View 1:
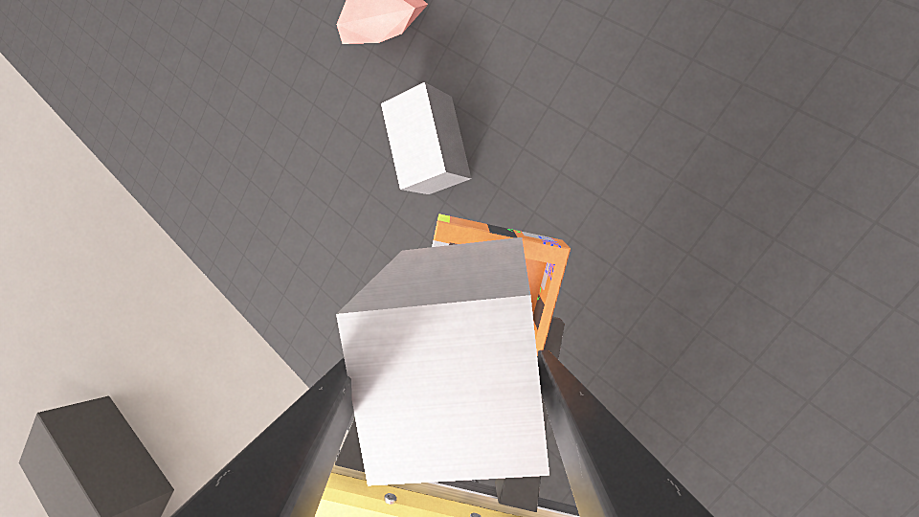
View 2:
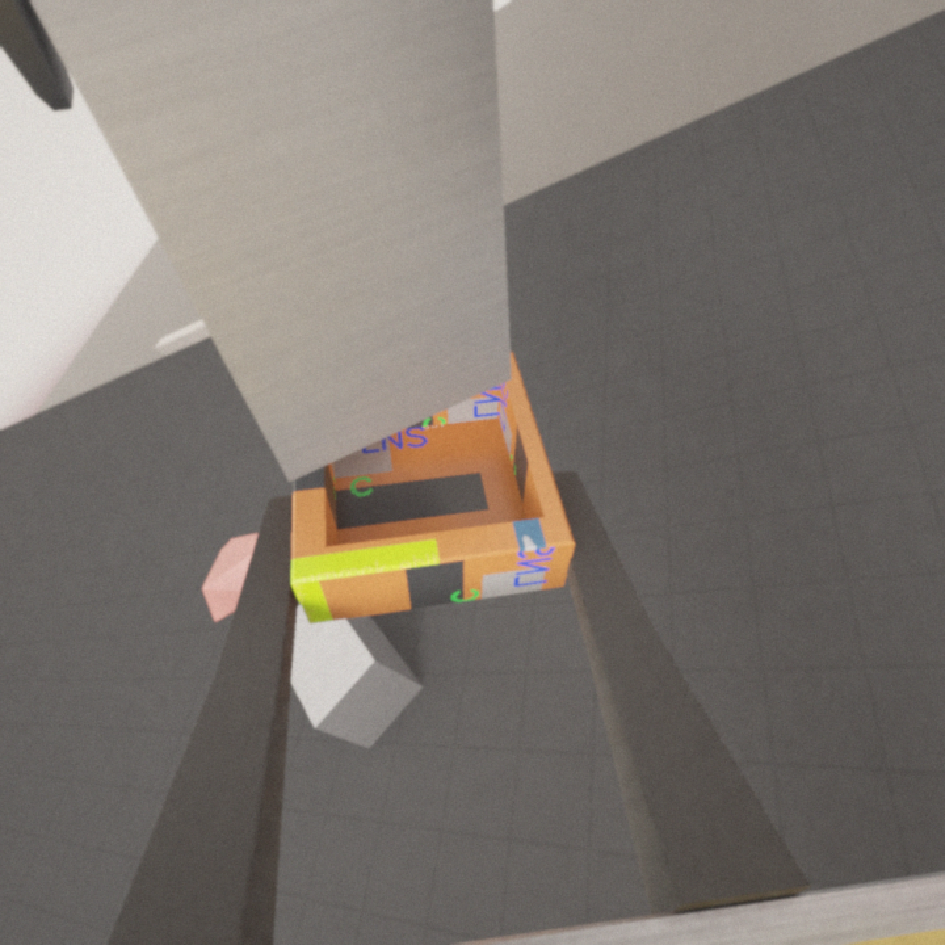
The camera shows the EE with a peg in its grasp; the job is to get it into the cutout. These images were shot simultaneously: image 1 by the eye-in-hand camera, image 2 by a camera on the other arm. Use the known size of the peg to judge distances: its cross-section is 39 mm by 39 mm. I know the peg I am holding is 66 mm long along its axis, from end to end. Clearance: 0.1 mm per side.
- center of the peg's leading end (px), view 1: (468, 301)
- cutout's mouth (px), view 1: (490, 304)
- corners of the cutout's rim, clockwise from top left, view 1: (449, 242), (555, 264), (529, 362), (428, 342)
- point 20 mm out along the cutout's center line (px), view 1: (494, 323)
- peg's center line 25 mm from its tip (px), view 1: (462, 327)
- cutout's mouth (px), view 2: (424, 449)
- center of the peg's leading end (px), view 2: (358, 358)
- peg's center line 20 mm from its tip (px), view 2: (327, 258)
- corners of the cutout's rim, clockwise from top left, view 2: (322, 392), (502, 372), (544, 517), (325, 547)
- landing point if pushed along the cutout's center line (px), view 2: (372, 435)
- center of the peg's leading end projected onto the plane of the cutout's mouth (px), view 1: (467, 285)
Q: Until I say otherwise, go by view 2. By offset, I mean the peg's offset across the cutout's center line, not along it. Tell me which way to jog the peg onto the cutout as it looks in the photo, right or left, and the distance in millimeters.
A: Right, 10 millimeters
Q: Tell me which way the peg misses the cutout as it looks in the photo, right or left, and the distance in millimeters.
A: Left, 10 millimeters
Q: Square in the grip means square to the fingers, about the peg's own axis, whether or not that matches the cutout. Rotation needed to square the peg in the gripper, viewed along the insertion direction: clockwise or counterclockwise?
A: Clockwise
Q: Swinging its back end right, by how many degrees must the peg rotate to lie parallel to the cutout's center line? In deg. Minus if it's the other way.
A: +6
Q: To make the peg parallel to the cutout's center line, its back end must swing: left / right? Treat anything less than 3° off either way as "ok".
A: right
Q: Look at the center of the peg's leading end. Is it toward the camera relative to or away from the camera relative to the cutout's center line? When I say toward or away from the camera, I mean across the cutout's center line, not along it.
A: away
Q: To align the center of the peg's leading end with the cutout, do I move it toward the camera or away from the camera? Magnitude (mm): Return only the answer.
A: 5 mm toward
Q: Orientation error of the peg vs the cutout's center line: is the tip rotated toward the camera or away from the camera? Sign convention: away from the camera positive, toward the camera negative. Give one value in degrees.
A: 0
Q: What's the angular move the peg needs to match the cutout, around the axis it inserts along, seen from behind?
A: 20 degrees clockwise
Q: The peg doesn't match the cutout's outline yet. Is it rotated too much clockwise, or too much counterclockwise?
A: It's rotated too much counterclockwise.
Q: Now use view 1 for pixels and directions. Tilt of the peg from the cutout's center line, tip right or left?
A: right
